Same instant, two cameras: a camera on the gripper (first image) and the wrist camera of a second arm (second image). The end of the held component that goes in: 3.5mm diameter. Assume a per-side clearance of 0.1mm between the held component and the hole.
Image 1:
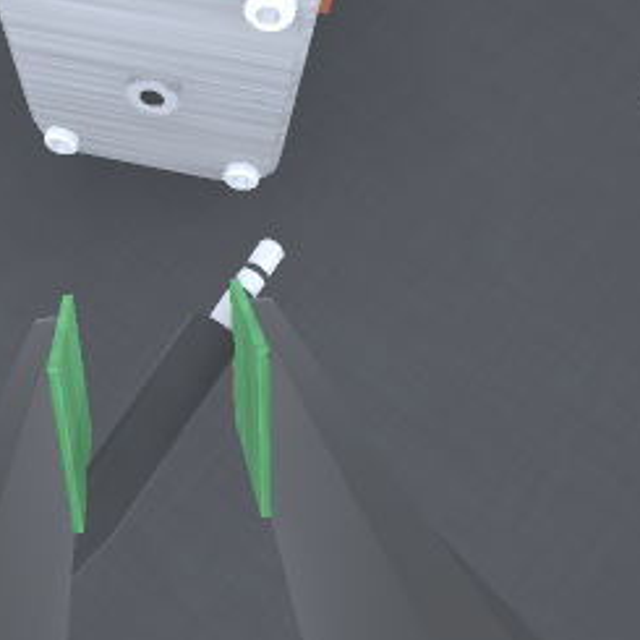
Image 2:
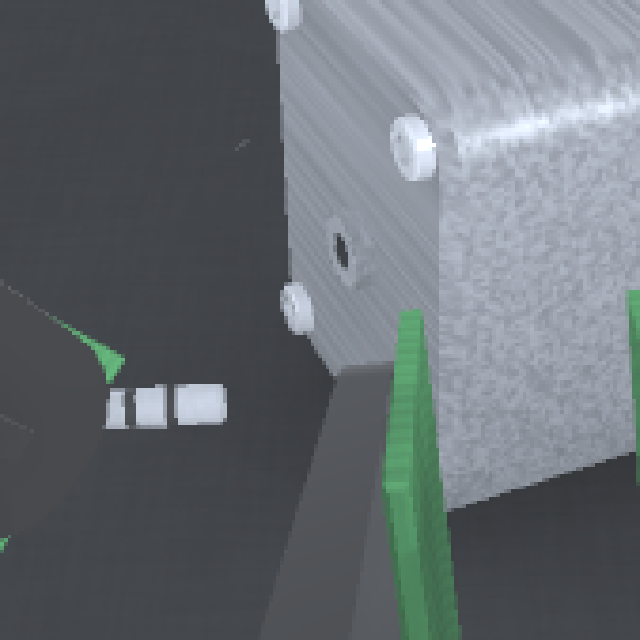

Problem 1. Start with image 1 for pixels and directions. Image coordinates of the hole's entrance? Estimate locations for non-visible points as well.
[151, 98]

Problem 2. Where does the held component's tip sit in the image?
[274, 245]

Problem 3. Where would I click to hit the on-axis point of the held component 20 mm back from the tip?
[190, 368]

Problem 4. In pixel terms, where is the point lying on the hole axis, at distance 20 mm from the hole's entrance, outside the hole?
[118, 224]

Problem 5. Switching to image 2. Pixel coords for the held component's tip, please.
[225, 402]

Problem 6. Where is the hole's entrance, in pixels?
[341, 251]

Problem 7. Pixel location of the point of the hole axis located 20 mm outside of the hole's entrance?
[151, 304]

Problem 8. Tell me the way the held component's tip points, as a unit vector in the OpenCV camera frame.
[0.99, -0.06, 0.10]

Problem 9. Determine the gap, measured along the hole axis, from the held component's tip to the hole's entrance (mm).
20.0

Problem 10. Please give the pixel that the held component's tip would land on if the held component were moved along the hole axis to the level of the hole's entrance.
[434, 341]

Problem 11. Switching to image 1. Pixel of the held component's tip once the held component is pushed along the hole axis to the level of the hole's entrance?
[304, 110]

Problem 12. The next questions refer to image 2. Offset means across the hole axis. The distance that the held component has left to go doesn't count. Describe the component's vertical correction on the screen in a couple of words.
Move it up

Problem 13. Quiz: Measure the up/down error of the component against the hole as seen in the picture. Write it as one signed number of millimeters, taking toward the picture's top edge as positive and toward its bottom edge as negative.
-10.6 mm

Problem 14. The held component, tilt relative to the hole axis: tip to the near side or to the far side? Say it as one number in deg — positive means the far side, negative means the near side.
-16

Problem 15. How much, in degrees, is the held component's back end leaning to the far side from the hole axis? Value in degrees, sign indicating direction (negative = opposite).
16

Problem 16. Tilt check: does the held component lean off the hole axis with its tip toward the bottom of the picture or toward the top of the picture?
down

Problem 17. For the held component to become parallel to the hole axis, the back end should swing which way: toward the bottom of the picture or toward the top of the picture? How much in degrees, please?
13° down

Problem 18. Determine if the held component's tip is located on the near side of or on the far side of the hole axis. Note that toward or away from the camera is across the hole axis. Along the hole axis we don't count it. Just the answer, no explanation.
near side

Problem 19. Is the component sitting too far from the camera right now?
No

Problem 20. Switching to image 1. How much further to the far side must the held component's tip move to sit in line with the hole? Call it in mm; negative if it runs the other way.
5.3

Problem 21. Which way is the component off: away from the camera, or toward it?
toward
